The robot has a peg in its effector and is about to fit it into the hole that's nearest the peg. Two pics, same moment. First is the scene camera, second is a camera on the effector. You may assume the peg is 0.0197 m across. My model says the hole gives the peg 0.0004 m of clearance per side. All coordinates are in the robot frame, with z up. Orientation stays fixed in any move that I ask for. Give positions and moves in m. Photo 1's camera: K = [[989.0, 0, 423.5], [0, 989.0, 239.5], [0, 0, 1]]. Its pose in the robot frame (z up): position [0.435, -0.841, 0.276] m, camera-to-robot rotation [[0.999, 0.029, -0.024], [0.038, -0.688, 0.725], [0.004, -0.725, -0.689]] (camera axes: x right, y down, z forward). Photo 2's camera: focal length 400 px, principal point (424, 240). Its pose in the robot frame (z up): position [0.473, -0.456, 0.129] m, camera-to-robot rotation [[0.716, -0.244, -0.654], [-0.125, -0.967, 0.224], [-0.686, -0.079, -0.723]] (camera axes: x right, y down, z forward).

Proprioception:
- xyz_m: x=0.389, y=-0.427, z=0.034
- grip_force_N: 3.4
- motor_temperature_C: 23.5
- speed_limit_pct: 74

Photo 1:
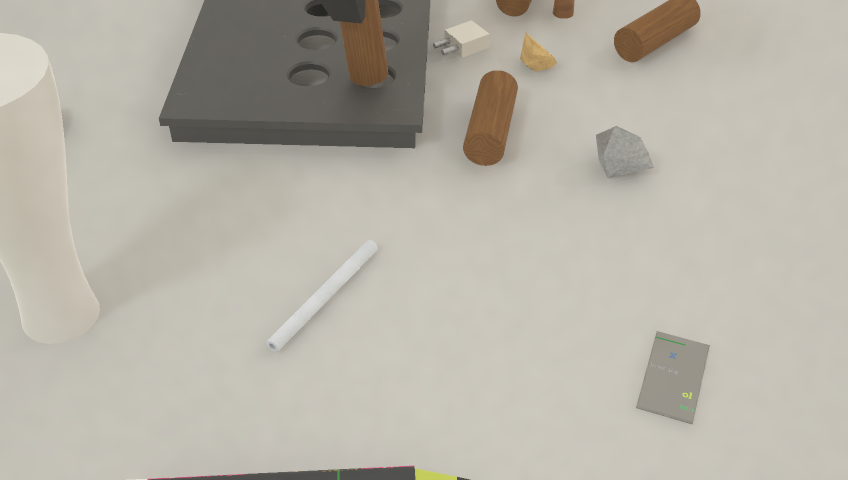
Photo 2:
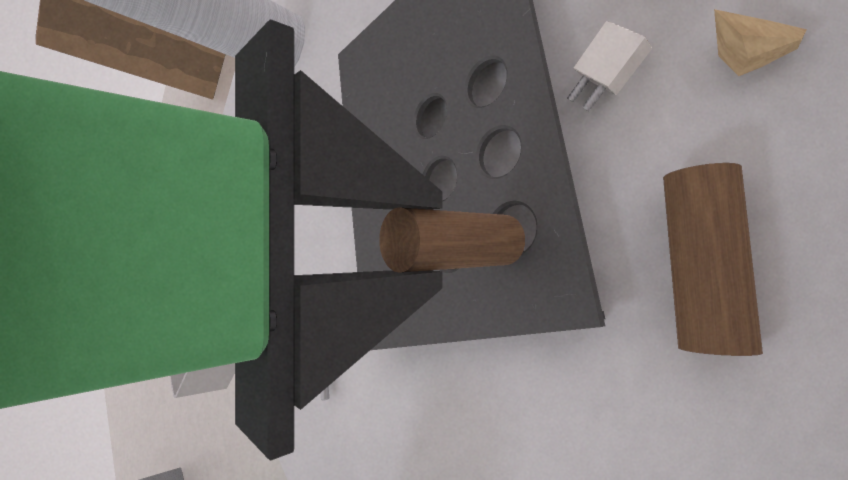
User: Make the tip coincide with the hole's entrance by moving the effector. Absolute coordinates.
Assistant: x=0.391, y=-0.423, z=0.030
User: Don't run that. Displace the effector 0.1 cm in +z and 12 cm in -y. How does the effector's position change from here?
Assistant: x=0.000, y=-0.120, z=0.001
